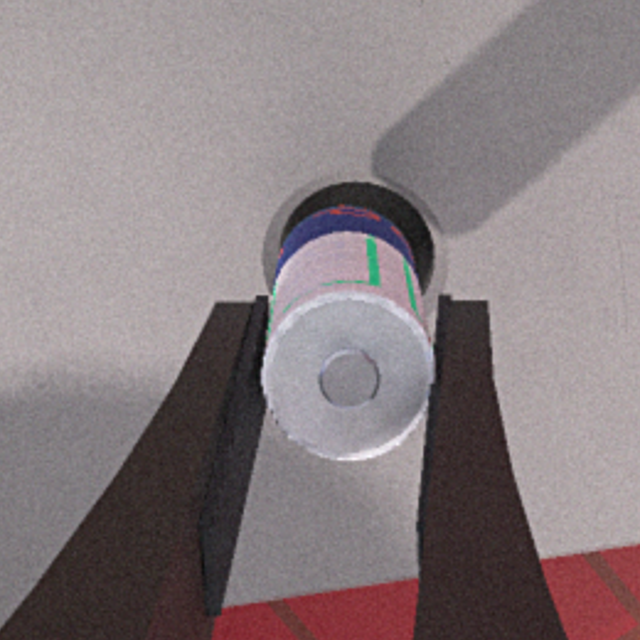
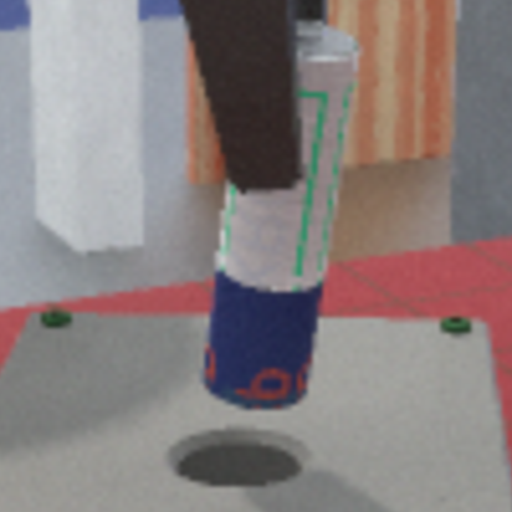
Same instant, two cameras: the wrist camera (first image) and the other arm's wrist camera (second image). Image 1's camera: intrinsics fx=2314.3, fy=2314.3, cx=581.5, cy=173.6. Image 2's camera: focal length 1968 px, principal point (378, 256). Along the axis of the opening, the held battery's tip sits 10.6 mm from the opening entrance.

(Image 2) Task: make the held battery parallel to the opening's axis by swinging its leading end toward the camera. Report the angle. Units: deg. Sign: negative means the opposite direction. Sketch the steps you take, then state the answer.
If it were straight, the held battery would be seen about 68° from end-on
It's seen about 61° from end-on
Its tail end leans 68 - 61 = 7° toward the camera, so its leading end points away from the camera
So: 7
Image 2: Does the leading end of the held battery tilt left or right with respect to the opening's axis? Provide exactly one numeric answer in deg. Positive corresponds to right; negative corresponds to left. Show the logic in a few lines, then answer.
Leading end at (254, 385)
50 mm back along its center line: (304, 37)
If it were straight, that would be at (254, 20)
The difference has a component of 48.8 px right
At about 7.93 px/mm, that's 48.8 / 7.93 = 6.2 mm
Its tail end leans asin(6.2 / 50) = 7° that way, so its leading end points left
So: -7
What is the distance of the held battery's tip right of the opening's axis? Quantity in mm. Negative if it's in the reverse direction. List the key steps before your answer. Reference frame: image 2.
Leading end at (254, 385), opening at (239, 456)
Gap along the axis ≈ 10.6 mm
Pushed straight in, it lands at (254, 457)
Its miss has a component of 15.2 px right
Scale that way ≈ 7.31 px/mm
Offset = 15.2 / 7.31 = 2.1 mm
So: 2.1
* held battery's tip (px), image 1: (345, 273)
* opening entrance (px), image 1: (355, 261)
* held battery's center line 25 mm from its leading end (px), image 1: (347, 319)
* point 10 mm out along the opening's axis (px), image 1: (347, 290)
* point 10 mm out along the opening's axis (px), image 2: (239, 388)
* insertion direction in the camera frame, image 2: [-0.02, 0.95, 0.31]
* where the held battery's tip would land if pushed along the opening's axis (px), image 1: (354, 242)
